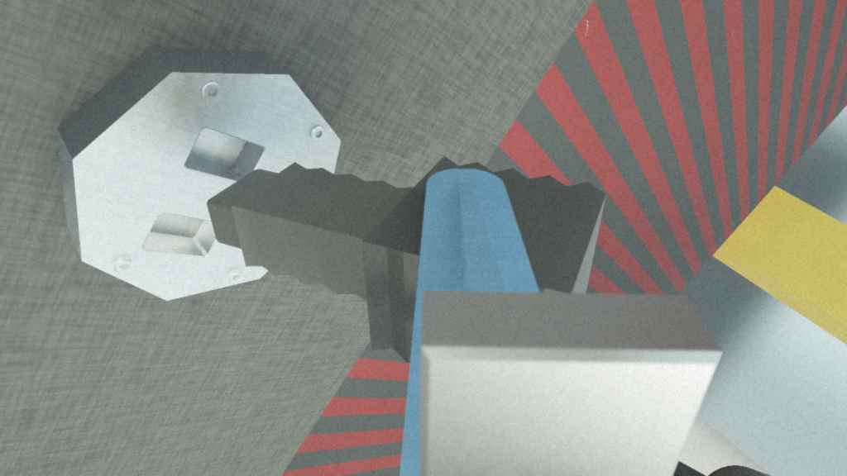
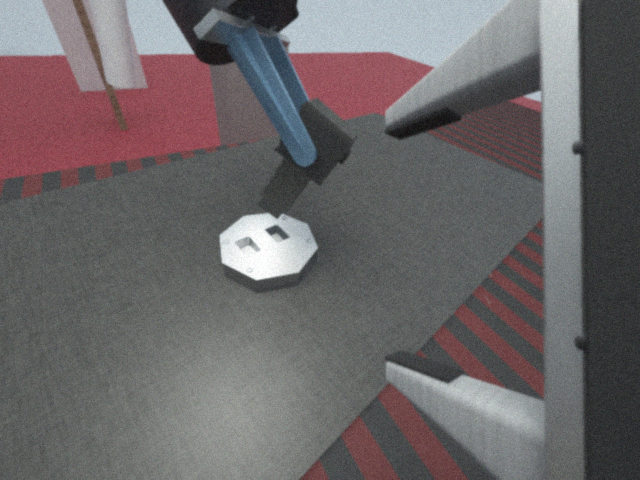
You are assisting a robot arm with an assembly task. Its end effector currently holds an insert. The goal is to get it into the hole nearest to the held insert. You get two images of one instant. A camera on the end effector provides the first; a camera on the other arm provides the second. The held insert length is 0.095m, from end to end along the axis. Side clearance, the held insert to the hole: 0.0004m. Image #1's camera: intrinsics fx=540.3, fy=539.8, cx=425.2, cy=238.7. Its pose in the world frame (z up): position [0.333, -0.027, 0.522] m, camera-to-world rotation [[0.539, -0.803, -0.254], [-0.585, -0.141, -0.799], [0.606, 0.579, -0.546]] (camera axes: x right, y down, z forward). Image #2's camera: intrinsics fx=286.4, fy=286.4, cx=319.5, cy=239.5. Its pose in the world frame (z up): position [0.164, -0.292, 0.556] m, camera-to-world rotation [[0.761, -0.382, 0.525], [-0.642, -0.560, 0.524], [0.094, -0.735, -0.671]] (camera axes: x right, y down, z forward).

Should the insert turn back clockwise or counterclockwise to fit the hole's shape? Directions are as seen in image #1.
clockwise
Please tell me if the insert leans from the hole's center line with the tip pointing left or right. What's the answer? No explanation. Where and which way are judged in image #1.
Left
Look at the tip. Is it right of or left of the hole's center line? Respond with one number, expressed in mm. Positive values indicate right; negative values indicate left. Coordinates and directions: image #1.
-6
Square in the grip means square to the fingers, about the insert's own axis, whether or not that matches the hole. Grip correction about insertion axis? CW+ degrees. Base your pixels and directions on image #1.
+3°
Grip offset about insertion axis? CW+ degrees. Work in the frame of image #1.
-3°
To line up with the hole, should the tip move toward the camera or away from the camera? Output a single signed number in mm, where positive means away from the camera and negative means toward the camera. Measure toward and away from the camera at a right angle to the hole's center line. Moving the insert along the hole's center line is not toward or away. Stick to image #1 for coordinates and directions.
4
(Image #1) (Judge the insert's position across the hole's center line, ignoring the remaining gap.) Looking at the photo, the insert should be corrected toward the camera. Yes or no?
No
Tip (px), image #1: (237, 204)
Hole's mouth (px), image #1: (226, 157)
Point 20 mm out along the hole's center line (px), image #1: (254, 191)
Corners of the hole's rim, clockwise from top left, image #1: (204, 127), (266, 148), (246, 184), (183, 167)
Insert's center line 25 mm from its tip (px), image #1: (312, 223)
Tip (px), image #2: (270, 209)
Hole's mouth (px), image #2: (277, 233)
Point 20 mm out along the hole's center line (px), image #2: (277, 216)
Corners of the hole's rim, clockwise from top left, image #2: (264, 229), (276, 224), (290, 236), (277, 242)
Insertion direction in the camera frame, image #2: [-0.09, 0.74, 0.67]
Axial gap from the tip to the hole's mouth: 25 mm
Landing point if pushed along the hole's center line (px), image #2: (270, 230)
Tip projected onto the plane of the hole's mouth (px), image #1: (203, 160)
